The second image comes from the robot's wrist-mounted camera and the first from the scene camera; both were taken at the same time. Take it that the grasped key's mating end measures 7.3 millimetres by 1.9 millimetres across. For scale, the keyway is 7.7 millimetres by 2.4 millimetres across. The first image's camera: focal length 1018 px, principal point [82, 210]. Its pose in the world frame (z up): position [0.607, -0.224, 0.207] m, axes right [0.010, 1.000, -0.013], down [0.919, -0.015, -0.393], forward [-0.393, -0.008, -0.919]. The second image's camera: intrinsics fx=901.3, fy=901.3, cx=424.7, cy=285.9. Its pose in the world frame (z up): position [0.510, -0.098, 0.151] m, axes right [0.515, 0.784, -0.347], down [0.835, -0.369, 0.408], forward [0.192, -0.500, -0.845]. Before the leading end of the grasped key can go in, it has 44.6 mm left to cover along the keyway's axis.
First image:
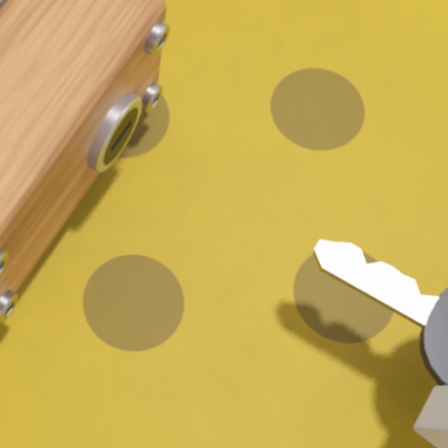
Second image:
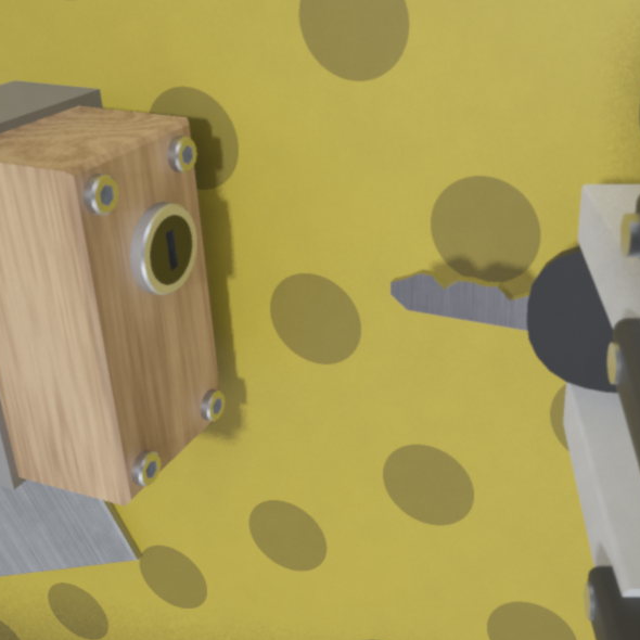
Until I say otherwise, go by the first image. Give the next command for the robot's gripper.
It's lined up and straight, so slide it straight in.
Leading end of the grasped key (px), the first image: [316, 246]
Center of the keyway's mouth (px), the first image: [120, 136]
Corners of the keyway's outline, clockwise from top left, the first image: [131, 119], [130, 124], [110, 153], [110, 148]
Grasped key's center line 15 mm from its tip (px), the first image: [386, 285]
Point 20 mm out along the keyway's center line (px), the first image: [206, 184]
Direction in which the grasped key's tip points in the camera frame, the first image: [-0.84, -0.49, 0.22]
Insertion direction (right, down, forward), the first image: [-0.84, -0.49, 0.22]
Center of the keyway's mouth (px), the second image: [171, 250]
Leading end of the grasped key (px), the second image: [392, 286]
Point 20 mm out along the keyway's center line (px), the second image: [265, 265]
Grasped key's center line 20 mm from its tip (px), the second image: [504, 304]
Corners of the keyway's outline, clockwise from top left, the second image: [165, 233], [172, 228], [177, 266], [170, 271]
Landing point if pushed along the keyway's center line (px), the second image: [171, 250]
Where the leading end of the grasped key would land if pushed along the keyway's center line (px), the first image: [120, 136]
